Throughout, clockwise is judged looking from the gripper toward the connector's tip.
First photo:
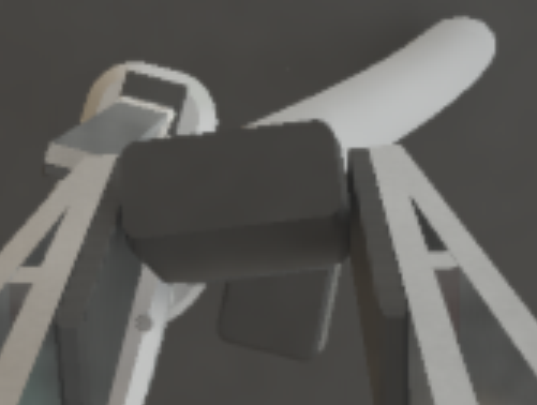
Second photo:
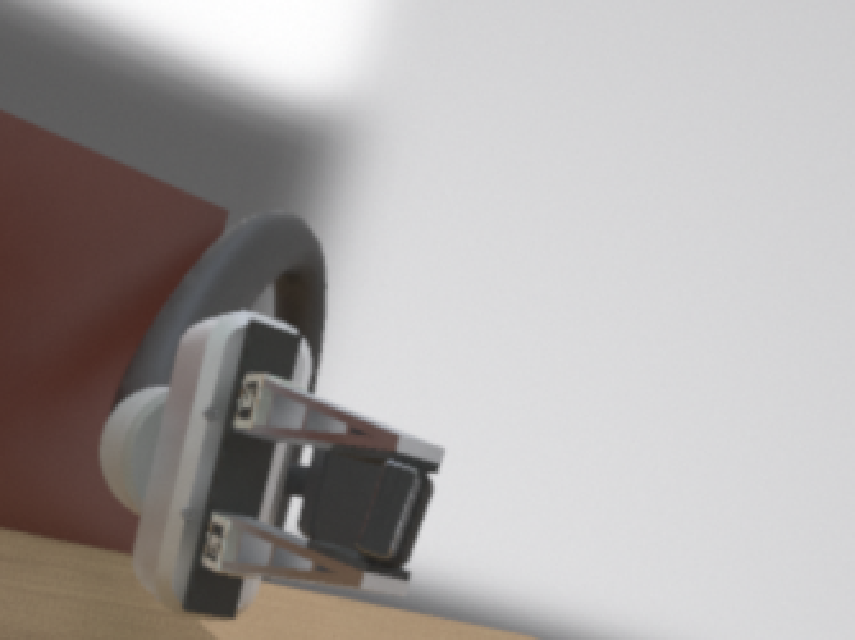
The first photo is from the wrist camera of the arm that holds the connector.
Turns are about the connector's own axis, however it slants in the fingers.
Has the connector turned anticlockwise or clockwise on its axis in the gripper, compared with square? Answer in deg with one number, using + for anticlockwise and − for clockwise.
+4
